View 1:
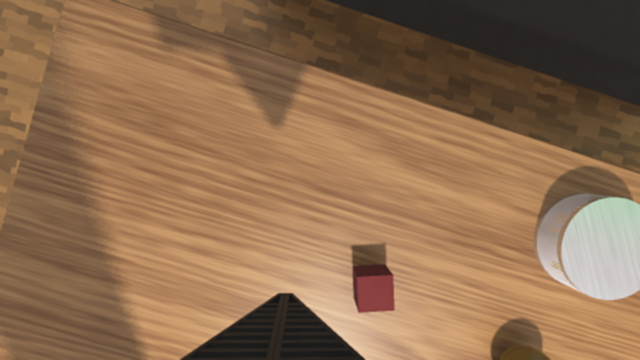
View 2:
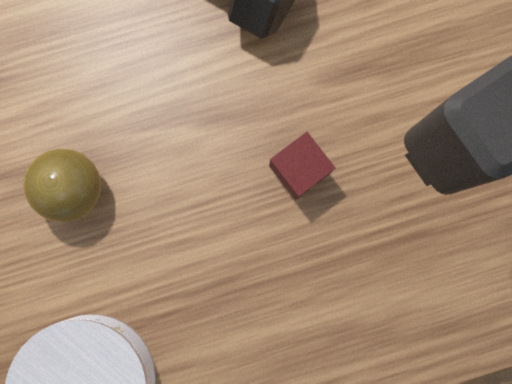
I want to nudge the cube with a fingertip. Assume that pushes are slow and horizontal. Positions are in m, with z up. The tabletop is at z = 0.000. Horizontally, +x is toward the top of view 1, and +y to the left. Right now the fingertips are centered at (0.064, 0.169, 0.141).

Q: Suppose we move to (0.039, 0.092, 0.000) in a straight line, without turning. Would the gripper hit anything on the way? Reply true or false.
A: true
